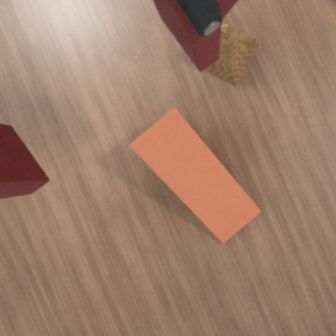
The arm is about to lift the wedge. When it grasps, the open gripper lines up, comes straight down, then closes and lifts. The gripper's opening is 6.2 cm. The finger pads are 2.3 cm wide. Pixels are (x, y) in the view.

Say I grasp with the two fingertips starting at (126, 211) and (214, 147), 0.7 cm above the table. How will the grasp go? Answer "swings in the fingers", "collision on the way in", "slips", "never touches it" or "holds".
holds
